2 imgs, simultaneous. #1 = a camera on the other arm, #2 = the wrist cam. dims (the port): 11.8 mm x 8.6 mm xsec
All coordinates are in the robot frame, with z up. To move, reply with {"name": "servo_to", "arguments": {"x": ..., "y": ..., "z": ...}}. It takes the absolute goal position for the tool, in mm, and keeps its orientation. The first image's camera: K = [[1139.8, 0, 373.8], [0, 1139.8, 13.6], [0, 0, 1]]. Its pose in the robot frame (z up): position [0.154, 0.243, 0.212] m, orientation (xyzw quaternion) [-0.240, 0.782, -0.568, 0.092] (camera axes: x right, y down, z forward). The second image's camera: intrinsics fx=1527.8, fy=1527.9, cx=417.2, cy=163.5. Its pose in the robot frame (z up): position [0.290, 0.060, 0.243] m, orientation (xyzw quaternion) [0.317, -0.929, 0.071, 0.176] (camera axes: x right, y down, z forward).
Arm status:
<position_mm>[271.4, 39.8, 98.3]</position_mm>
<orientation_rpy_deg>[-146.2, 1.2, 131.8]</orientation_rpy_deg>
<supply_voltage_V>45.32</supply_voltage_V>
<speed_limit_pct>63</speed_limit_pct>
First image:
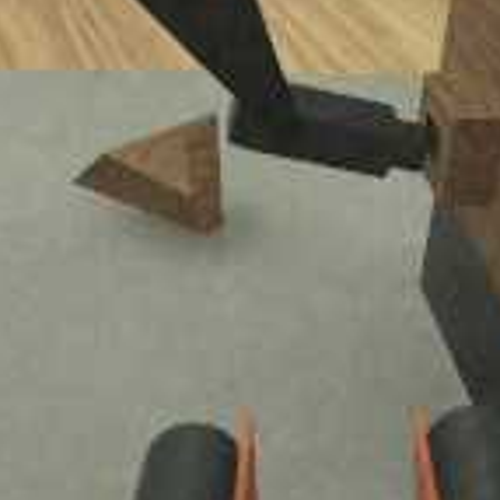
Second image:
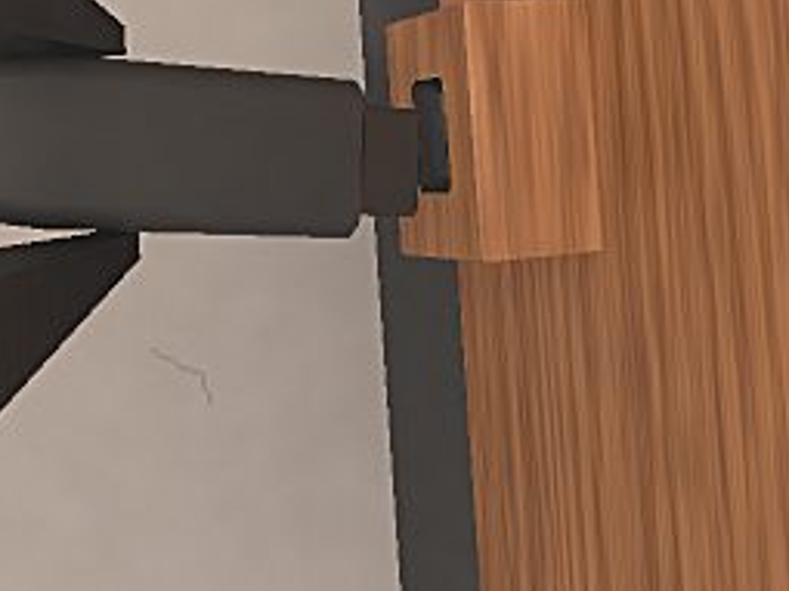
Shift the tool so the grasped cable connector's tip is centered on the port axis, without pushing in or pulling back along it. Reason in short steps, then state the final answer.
Now at [271.4, 39.8, 98.3]
Move by [1.7, -1.9, 1.7]
x: 271.4 + 1.7 = 273.1
y: 39.8 - 1.9 = 37.9
z: 98.3 + 1.7 = 100.0
=> {"name": "servo_to", "arguments": {"x": 273.1, "y": 37.9, "z": 100.0}}
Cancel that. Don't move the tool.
{"name": "servo_to", "arguments": {"x": 271.4, "y": 39.8, "z": 98.3}}
